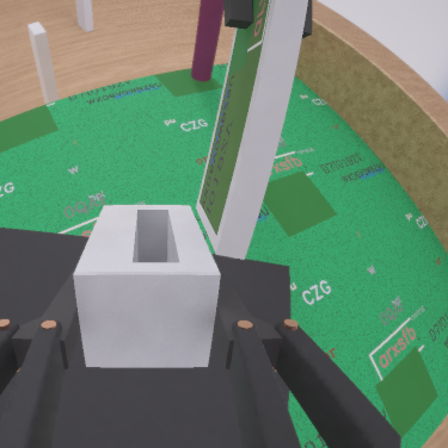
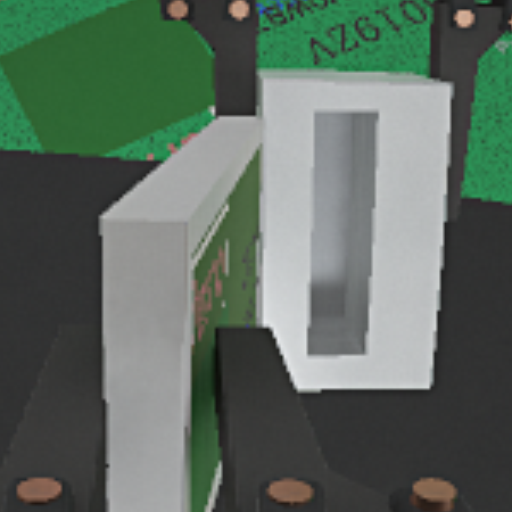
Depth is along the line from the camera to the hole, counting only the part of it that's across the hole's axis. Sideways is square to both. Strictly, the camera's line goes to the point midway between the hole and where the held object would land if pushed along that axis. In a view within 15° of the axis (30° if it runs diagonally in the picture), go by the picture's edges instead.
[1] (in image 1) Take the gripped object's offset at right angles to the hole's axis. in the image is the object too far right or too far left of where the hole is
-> too far right
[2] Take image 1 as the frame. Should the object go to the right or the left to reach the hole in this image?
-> The left
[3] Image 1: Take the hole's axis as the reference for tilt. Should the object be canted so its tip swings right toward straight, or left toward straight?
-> Right
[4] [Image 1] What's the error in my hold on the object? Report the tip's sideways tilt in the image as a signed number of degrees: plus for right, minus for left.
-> -10°
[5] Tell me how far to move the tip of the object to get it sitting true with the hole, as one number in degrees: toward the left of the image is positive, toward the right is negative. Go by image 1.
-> -10°
